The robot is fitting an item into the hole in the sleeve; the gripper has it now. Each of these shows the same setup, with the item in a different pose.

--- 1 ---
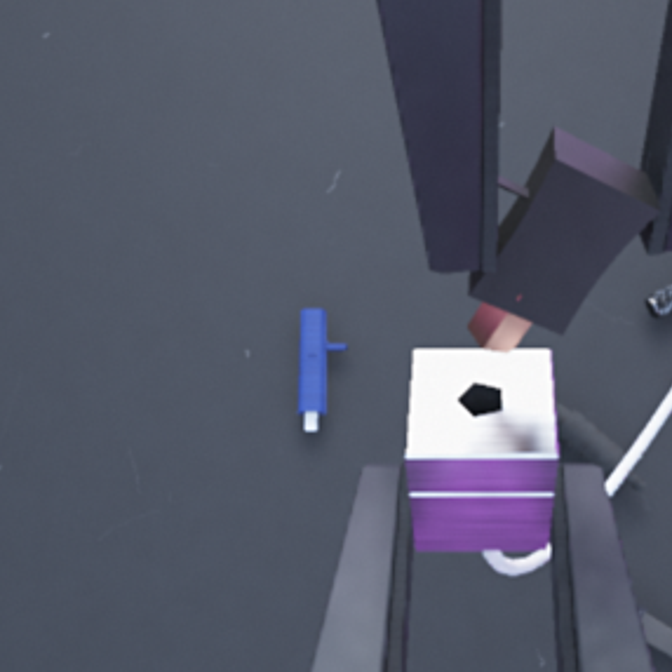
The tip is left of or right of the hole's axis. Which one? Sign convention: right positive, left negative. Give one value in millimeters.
1
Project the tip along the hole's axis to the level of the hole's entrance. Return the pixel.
x=489, y=381

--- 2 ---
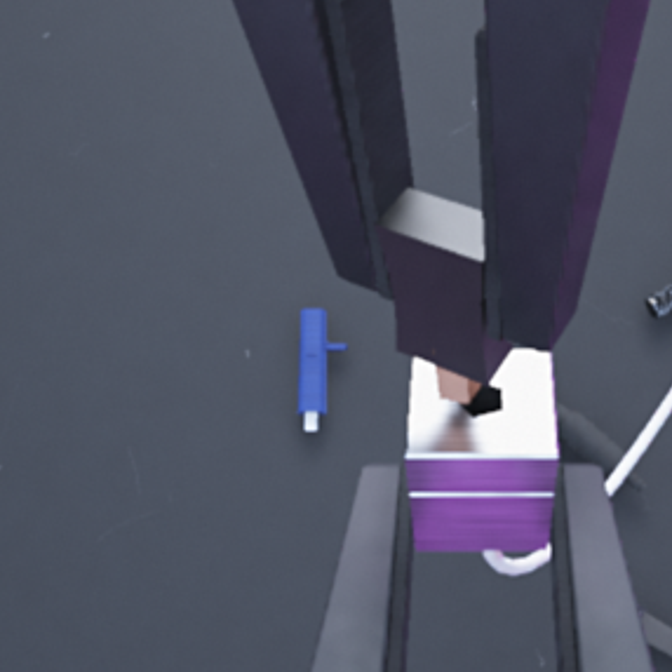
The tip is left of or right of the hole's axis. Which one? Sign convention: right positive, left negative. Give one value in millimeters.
-3
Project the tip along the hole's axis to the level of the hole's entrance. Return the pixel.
x=458, y=401

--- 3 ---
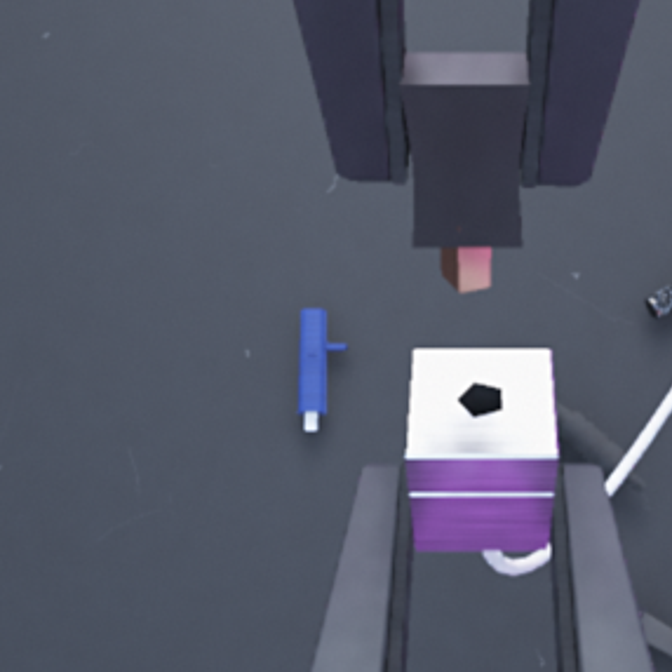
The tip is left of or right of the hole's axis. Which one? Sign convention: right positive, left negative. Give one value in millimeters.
-2
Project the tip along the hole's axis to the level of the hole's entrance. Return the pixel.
x=469, y=356

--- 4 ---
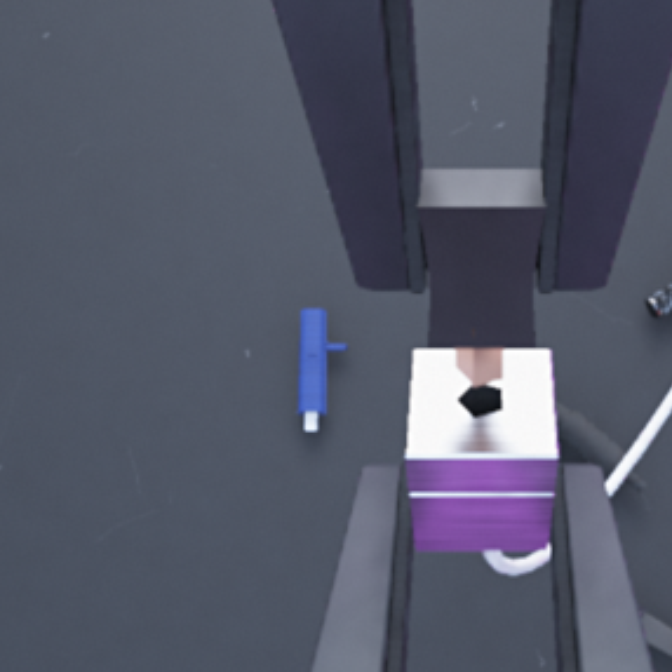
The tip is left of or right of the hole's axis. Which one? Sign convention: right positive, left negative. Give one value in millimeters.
0
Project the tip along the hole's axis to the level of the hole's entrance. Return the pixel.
x=481, y=399

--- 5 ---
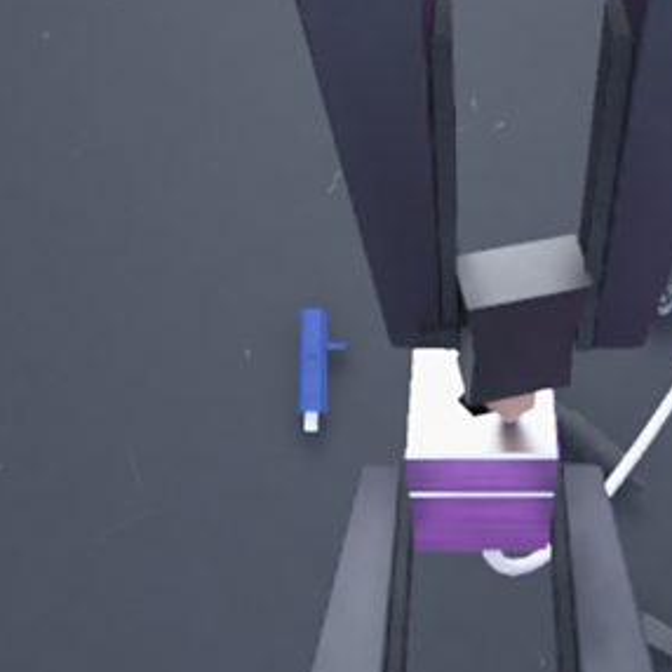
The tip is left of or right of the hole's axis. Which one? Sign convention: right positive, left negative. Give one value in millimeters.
4
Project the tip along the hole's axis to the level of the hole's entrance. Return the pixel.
x=509, y=412

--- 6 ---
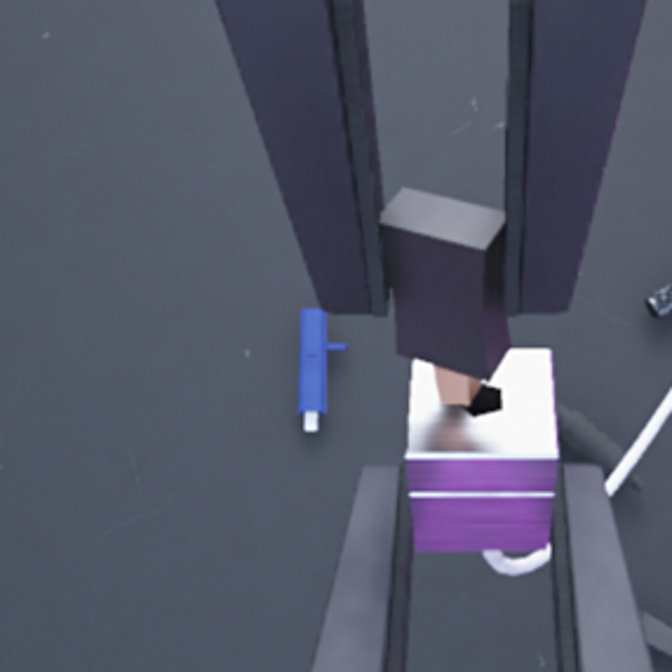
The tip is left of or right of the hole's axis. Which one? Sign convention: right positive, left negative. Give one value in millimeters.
-3
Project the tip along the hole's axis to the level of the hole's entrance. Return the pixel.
x=457, y=399

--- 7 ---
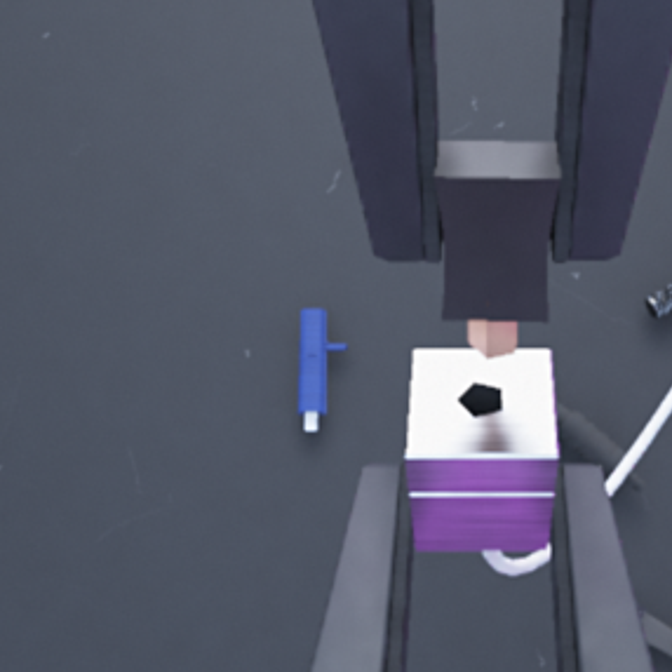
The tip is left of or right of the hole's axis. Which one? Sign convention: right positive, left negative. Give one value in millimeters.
2
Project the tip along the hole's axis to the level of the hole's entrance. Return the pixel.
x=494, y=379

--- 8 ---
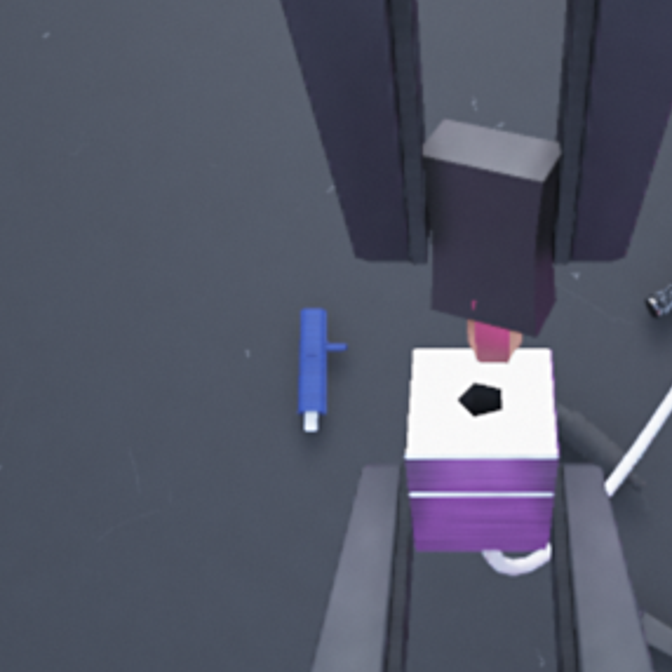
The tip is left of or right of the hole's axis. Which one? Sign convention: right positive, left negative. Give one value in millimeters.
2
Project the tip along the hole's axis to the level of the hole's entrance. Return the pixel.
x=493, y=409
